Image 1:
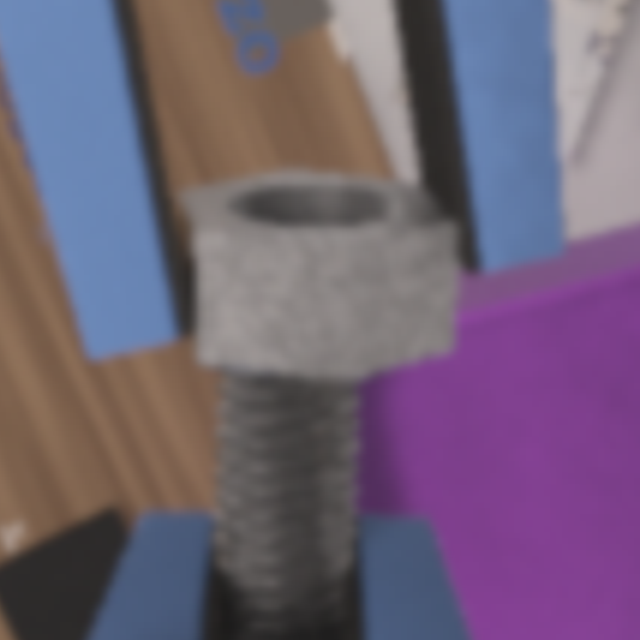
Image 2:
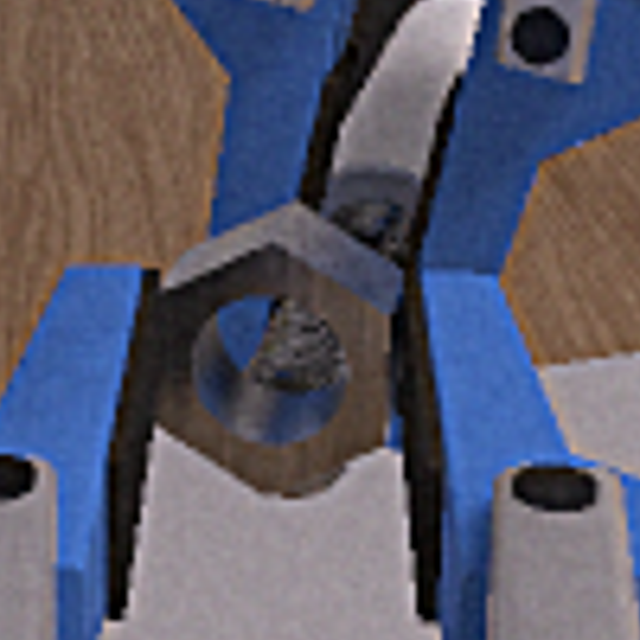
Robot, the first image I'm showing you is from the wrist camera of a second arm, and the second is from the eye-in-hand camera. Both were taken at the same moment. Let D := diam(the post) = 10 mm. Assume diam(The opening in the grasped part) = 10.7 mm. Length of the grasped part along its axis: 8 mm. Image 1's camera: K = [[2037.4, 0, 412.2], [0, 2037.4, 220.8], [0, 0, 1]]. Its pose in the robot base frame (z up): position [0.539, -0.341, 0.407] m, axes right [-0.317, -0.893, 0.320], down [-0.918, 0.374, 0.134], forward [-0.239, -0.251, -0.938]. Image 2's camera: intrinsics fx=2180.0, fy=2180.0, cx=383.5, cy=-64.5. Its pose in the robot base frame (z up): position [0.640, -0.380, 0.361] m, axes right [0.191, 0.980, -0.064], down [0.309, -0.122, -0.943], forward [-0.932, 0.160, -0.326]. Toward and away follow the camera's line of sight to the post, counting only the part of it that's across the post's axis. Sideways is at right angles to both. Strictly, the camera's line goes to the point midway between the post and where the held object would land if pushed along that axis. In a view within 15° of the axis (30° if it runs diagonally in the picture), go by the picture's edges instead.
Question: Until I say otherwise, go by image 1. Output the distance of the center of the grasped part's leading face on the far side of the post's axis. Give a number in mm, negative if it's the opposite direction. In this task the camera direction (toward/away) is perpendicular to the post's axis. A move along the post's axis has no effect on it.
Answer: -9.3
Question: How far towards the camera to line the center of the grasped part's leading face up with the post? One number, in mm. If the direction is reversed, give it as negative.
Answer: -9.3
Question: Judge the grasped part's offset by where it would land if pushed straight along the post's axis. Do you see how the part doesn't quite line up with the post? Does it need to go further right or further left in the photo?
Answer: It needs to go further left.
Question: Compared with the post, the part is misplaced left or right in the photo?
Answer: Right
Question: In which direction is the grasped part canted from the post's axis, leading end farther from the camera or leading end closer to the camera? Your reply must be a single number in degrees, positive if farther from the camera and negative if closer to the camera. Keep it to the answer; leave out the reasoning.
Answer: 2
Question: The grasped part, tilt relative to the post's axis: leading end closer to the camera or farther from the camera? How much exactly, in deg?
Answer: 2° farther
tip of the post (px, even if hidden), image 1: (290, 302)
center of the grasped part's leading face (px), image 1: (313, 335)
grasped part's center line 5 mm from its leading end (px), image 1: (313, 259)
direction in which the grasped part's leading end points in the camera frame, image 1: [-0.02, 0.96, 0.26]
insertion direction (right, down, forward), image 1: [-0.04, 0.97, 0.23]
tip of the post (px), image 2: (286, 440)
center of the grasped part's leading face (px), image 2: (291, 322)
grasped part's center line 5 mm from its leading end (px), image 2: (278, 350)
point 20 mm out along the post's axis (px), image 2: (220, 585)
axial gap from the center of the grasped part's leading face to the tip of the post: 0.5 mm
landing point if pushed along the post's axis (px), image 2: (293, 319)
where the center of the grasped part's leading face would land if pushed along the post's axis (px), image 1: (312, 343)
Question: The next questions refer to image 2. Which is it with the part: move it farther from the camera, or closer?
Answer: Move it farther from the camera, 8.9 mm.
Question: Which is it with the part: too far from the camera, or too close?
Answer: Too close to the camera, 8.9 mm.
